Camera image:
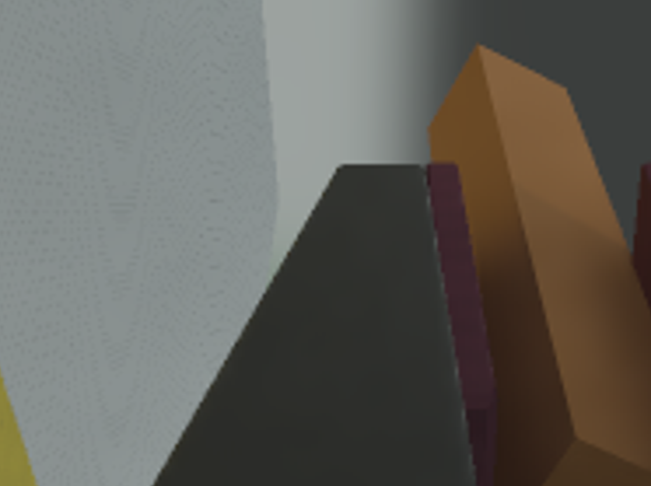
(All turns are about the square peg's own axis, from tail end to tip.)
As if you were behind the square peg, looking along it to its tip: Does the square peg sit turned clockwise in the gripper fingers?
yes
